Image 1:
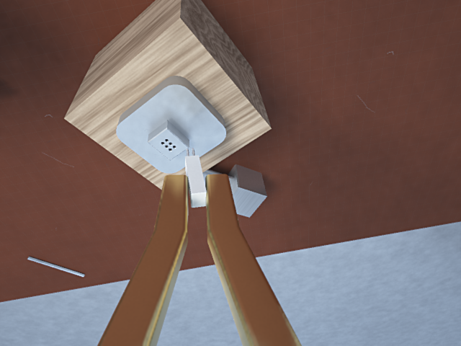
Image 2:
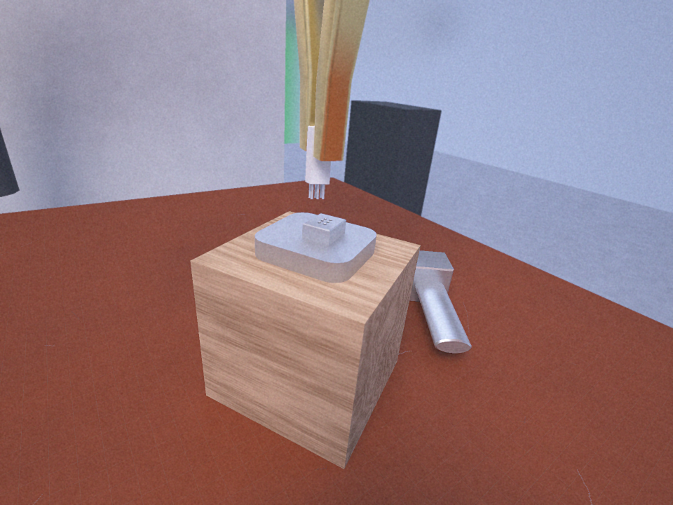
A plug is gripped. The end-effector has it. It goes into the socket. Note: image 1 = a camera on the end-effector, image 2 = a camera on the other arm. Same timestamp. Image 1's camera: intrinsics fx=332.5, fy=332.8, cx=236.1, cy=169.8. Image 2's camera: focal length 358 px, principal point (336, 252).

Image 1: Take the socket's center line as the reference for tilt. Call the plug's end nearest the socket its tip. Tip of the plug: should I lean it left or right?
Right.

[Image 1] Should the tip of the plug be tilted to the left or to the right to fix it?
The tip should be tilted to the right.

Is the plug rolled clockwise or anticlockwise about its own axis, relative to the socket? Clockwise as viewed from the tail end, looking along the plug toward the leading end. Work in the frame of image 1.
clockwise

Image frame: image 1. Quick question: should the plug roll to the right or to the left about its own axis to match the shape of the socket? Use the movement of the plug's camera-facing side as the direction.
left

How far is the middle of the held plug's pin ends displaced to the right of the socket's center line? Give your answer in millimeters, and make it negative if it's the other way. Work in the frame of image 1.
10

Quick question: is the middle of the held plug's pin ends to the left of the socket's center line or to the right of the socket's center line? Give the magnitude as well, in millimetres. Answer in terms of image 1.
10 mm right

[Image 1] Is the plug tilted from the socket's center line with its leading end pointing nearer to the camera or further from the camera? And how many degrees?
2 degrees nearer

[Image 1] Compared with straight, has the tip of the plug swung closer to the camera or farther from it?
closer
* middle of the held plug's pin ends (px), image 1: (190, 153)
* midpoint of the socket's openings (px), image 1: (168, 145)
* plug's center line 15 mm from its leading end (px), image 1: (194, 176)
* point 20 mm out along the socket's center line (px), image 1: (166, 173)
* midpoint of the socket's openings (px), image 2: (324, 221)
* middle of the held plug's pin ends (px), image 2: (316, 198)
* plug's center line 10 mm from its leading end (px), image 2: (317, 174)
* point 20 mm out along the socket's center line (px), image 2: (328, 173)
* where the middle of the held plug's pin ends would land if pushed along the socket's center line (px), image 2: (315, 212)
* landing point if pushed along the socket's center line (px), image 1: (190, 144)

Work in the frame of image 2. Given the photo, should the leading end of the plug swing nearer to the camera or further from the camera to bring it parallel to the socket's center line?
further

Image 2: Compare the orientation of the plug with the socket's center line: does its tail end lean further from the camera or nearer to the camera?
further
